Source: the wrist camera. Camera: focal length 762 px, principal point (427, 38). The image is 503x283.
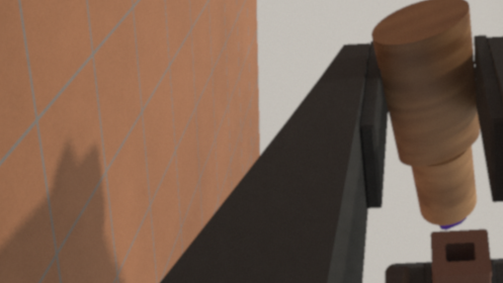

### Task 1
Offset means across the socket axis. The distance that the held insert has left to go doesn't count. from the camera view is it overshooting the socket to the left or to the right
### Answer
to the left
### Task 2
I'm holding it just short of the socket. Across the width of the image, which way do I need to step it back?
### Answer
To the right.
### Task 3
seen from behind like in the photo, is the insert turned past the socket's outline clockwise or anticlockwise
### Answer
anticlockwise
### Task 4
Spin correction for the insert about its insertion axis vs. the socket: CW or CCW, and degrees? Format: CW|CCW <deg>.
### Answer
CW 21
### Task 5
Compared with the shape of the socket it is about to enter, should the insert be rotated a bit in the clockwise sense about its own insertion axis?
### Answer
Yes
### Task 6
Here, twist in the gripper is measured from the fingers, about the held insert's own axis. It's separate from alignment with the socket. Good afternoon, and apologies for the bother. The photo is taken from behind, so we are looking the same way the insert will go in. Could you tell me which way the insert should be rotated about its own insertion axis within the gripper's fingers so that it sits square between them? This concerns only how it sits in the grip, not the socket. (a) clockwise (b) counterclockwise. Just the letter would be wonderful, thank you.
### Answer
a
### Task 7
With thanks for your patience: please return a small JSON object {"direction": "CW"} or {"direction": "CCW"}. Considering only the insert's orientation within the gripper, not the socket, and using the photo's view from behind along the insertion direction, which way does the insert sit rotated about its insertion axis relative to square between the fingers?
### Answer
{"direction": "CCW"}
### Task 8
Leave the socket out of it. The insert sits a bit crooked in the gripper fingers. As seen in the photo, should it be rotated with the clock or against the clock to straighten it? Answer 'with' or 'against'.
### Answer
with
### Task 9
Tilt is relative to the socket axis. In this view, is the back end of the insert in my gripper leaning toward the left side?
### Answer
Yes
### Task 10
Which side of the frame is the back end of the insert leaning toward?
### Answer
Left
